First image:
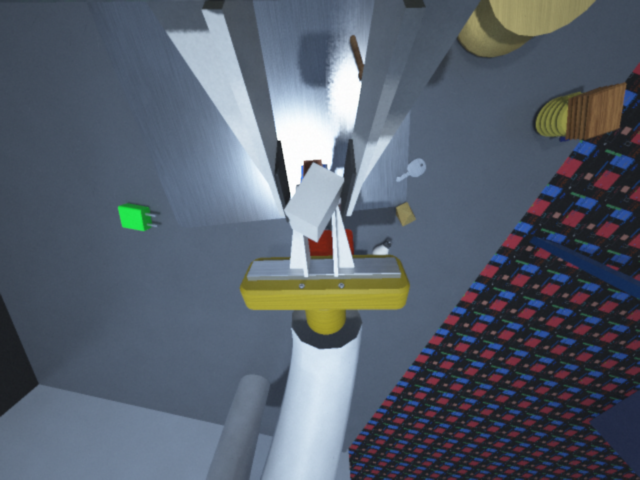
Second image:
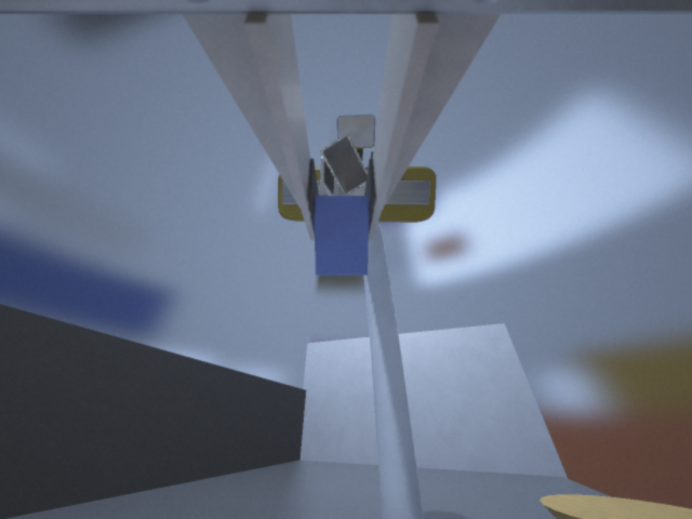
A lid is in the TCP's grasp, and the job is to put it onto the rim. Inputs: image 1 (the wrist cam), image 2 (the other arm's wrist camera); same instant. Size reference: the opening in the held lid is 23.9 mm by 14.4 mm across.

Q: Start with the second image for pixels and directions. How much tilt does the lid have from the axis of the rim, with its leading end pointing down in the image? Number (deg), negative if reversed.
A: 5.2
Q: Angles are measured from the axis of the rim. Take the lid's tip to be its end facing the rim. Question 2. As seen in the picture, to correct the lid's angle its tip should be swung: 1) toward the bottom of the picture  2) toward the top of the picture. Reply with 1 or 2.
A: 2
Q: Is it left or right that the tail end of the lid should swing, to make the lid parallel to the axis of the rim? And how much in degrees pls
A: Left, 5.5°
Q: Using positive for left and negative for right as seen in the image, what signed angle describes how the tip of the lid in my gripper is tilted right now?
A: 5.5°
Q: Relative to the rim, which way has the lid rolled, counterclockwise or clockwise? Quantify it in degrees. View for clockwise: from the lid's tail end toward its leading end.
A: Clockwise, 29.3°
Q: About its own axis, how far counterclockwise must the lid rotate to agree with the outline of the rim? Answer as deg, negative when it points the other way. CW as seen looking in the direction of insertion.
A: 29.3
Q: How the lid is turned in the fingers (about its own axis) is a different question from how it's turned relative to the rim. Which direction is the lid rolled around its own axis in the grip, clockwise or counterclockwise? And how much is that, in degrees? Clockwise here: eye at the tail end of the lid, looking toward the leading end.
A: Clockwise, 29.3°
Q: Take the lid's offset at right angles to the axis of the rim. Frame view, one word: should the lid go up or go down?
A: down
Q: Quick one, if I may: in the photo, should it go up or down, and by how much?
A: Down, 32.1 mm
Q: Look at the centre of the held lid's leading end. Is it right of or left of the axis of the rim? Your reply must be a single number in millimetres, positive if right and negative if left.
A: 2.3
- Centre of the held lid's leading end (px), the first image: (315, 216)
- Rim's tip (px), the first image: (312, 173)
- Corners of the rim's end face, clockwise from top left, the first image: (303, 159), (322, 158), (322, 188), (302, 189)
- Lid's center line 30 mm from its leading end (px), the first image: (315, 195)
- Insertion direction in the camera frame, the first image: [0.10, 0.30, 0.95]
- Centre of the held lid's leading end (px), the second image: (346, 165)
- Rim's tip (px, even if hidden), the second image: (341, 228)
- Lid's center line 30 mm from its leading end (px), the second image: (349, 169)
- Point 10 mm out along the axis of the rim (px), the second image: (341, 227)
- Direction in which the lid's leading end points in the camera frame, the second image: [-0.10, 0.29, -0.95]
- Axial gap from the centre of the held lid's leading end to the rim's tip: 4.2 mm
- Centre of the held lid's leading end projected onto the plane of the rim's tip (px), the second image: (346, 164)
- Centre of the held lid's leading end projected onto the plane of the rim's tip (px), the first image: (316, 219)
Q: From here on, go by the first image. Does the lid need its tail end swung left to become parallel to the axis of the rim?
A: Yes
